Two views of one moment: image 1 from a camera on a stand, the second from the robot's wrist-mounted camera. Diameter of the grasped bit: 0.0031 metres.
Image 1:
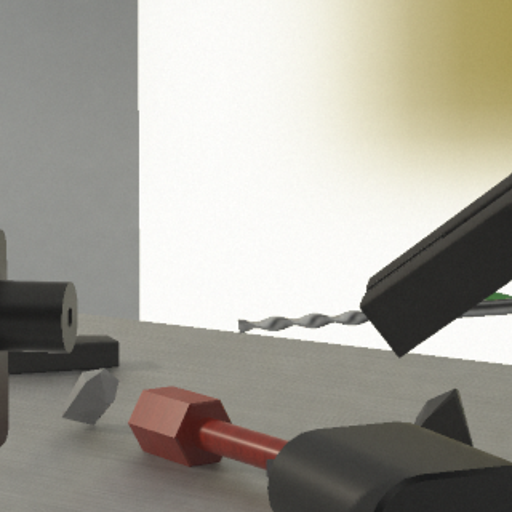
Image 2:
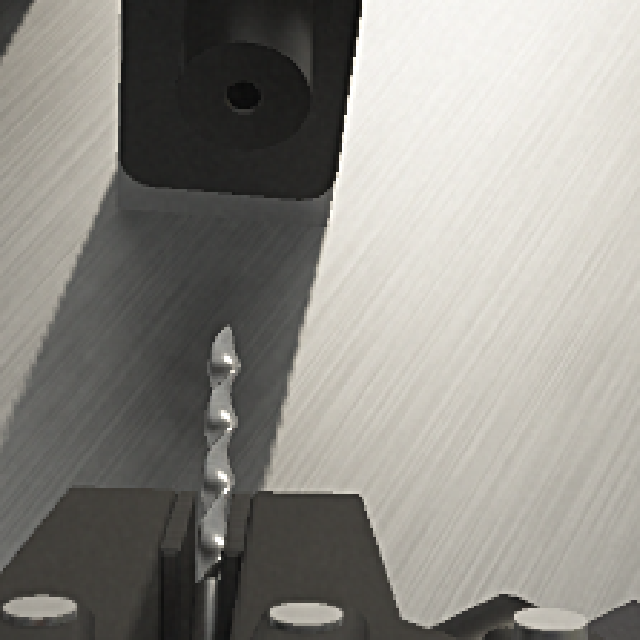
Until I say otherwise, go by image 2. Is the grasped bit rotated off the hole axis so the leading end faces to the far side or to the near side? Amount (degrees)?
far side, 6°

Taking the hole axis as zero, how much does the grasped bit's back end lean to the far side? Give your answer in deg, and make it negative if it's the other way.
-6

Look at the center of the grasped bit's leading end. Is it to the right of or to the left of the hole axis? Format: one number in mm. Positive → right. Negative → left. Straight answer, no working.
-0.2
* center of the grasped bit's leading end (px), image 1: (238, 326)
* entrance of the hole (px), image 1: (70, 317)
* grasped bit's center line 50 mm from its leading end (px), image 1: (490, 307)
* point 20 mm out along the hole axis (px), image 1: (165, 319)
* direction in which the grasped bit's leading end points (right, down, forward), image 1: [-0.97, 0.09, 0.24]
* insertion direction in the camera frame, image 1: [-0.97, -0.01, 0.24]
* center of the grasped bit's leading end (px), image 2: (226, 338)
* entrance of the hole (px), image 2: (243, 97)
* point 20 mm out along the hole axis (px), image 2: (235, 224)
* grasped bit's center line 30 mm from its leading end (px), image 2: (212, 566)
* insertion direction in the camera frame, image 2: [0.02, -0.81, 0.59]
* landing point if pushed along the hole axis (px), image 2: (241, 103)
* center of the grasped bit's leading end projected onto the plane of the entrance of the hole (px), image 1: (69, 321)
